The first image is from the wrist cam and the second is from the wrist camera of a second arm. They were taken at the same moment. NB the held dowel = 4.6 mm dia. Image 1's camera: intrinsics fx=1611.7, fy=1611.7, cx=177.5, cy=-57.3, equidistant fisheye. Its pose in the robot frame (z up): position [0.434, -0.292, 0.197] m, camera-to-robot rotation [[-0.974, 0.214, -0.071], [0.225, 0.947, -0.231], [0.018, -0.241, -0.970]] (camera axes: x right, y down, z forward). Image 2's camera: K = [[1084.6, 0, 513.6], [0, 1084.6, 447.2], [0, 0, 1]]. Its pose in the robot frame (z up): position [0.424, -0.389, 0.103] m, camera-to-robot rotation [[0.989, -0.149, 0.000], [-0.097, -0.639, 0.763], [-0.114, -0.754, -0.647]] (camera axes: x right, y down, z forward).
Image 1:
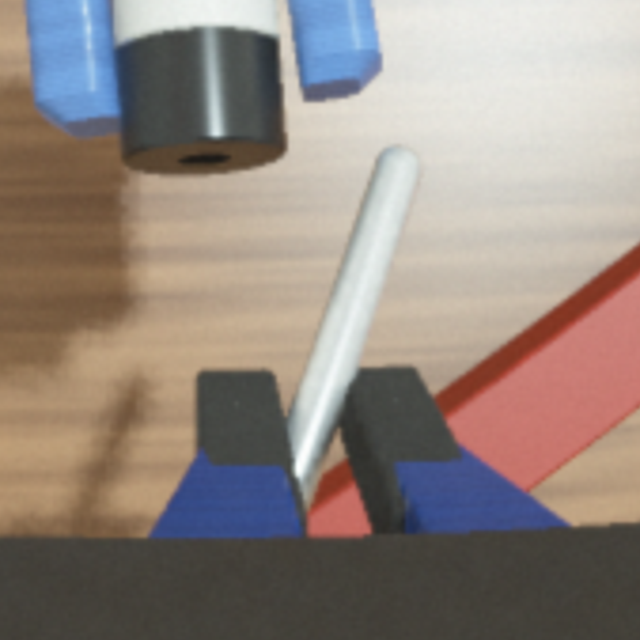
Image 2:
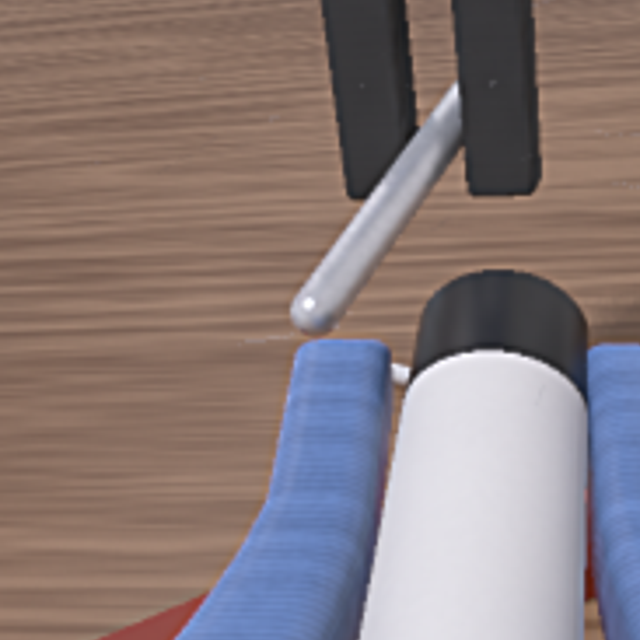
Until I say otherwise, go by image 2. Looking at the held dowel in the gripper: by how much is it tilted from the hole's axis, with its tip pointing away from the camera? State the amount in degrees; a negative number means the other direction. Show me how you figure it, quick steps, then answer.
Tip at [302, 330]
30 mm back along its center line: [452, 123]
If it were straight, that would be at [355, 153]
The difference has a component of 65.8 px towards the camera
At about 8.07 px/mm, that's 65.8 / 8.07 = 8.2 mm
Its rear end leans asin(8.2 / 30) = 16° that way, so its tip points away from the camera
So: 16
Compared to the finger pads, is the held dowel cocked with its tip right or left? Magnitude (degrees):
20 degrees left
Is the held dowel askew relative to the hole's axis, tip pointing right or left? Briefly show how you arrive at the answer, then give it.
Tip at [302, 330]
30 mm back along its center line: [452, 123]
If it were straight, that would be at [355, 153]
The difference has a component of 91.6 px right
At about 9.35 px/mm, that's 91.6 / 9.35 = 9.8 mm
Its rear end leans asin(9.8 / 30) = 19° that way, so its tip points left
So: left
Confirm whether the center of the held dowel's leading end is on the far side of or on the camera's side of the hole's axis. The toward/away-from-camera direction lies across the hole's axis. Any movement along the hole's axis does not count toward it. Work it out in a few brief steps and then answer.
Image 2: tip at [302, 330], hole at [504, 335]
Image 1: tip at [405, 148], hole at [204, 159]
Let g be the gap along the axis, d the offset away from image 2's camera, and s the offset to the right in image 2
s ≈ -18.0 mm
In image 2 it looks -1.5 mm out along the axis: 0.66 g - 0.74 d - 0.1 s = -1.5
In image 1 it looks 0.2 mm out along the axis: 0.98 g + 0.2 d + 0.06 s = 0.2
Solving: g = 0.3 mm, d = 4.8 mm
So: far side
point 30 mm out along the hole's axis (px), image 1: [224, 483]
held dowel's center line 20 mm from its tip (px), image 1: [338, 344]
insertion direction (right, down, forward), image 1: [-0.06, -0.94, 0.34]
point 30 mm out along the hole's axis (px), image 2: [522, 154]
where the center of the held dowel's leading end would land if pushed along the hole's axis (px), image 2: [302, 333]
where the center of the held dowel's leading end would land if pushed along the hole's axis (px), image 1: [405, 144]
